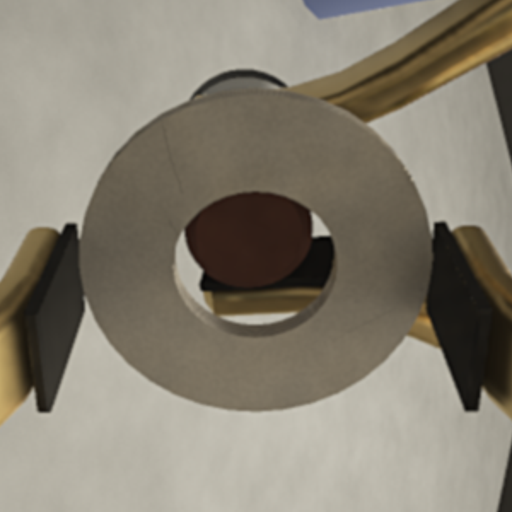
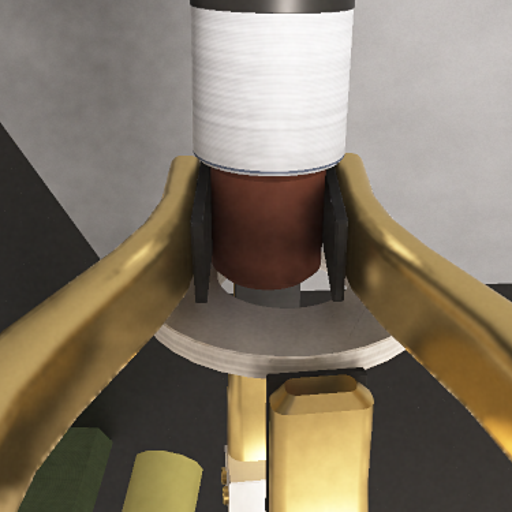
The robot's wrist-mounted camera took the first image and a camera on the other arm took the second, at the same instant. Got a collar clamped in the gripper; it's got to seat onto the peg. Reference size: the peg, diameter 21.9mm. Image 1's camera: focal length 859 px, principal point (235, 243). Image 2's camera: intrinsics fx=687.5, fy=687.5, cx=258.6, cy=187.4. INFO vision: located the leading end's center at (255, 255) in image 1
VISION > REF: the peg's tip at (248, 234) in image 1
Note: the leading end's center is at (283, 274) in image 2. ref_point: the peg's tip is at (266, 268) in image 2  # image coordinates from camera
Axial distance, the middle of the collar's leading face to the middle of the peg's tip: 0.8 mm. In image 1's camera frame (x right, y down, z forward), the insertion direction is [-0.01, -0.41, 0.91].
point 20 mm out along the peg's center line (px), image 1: (251, 289)
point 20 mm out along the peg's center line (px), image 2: (264, 354)
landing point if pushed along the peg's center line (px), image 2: (284, 270)
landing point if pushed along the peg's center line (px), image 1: (254, 253)
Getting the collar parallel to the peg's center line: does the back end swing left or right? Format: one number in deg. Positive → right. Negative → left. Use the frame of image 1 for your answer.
1
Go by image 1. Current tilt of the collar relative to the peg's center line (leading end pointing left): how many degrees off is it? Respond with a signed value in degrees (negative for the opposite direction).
-1
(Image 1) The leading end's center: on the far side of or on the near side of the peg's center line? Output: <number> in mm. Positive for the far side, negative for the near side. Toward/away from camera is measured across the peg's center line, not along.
3.5
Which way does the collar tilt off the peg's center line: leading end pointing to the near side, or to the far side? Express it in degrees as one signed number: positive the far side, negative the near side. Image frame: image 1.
-1
